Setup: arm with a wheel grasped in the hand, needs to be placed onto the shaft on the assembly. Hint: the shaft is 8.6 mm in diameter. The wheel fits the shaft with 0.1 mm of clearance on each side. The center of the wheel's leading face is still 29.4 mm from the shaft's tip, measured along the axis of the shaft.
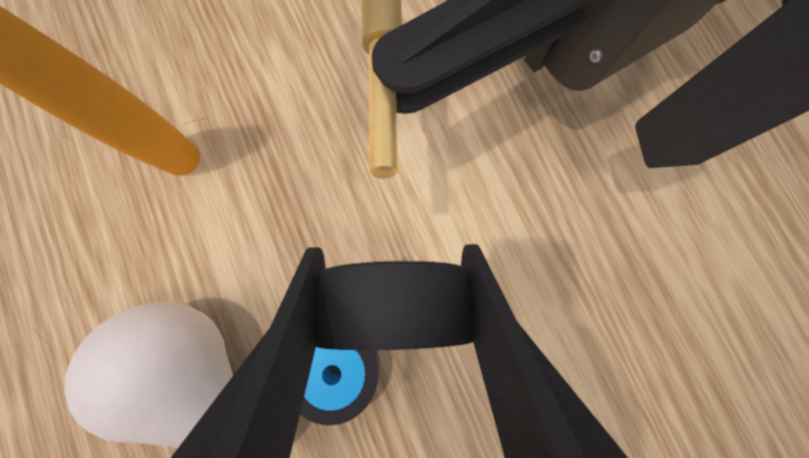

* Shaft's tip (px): (383, 174)
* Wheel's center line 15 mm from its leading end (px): (394, 327)
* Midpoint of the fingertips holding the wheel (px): (393, 263)
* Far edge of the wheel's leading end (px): (393, 279)
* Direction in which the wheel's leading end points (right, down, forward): [-0.03, -0.97, 0.25]
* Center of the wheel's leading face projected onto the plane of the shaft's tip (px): (392, 175)
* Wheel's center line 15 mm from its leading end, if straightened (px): (394, 327)
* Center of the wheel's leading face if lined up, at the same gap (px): (384, 271)
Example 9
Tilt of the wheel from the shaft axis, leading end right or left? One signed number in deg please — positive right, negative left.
0
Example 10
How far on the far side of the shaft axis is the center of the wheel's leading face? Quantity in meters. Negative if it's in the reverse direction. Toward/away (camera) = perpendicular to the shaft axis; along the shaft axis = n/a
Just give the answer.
+0.0006
